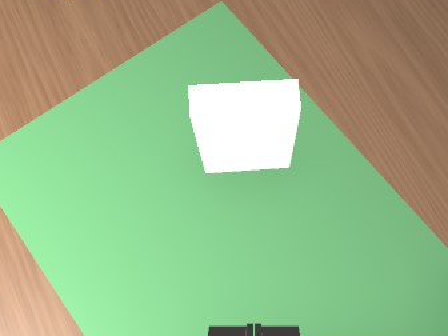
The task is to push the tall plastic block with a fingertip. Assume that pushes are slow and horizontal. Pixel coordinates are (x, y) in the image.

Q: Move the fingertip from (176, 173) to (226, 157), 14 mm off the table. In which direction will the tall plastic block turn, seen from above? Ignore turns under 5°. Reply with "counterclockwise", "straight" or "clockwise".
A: straight
